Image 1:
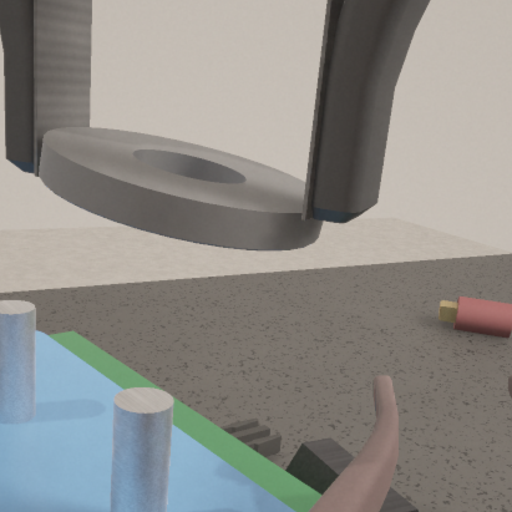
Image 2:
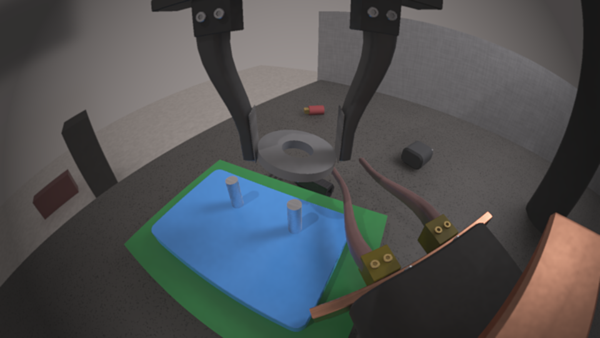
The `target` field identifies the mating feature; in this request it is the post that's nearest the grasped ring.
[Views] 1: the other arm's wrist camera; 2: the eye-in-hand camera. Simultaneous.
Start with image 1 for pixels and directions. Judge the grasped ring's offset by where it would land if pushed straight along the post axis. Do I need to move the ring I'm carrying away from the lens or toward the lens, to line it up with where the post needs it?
I need to move it toward the lens.
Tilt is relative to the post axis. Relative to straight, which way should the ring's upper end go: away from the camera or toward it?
Its upper end should go away from the camera.
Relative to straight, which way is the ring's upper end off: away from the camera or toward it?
Its upper end is off toward the camera.
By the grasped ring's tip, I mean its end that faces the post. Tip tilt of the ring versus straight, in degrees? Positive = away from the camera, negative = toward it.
+3.9°
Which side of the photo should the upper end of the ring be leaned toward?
The left.
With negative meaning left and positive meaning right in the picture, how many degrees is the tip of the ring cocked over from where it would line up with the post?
-8.4°
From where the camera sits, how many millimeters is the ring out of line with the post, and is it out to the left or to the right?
4.4 mm, to the right
